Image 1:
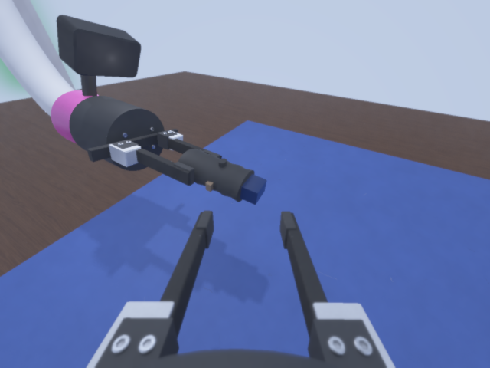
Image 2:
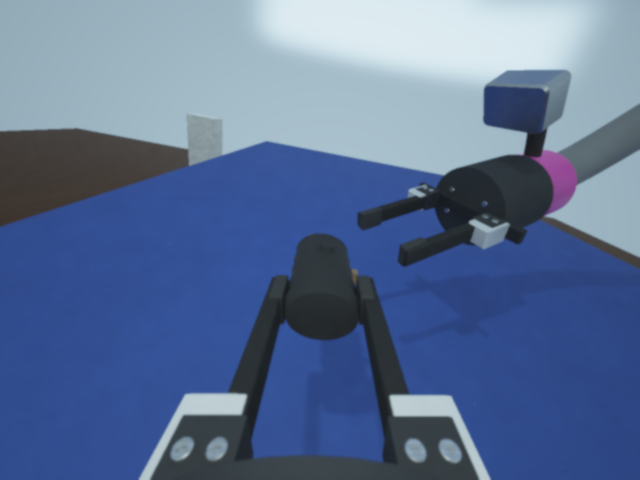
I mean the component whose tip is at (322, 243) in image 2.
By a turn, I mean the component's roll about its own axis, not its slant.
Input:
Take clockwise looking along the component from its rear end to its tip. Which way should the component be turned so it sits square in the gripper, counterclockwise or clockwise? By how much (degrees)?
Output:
Counterclockwise, 10 deg
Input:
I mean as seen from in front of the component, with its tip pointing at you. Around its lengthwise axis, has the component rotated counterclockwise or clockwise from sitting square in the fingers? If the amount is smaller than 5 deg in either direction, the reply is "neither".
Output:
Counterclockwise
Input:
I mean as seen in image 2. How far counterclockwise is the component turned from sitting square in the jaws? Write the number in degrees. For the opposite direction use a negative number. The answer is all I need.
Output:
-10
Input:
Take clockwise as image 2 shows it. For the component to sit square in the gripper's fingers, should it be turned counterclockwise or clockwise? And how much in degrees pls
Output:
Counterclockwise, 10 deg
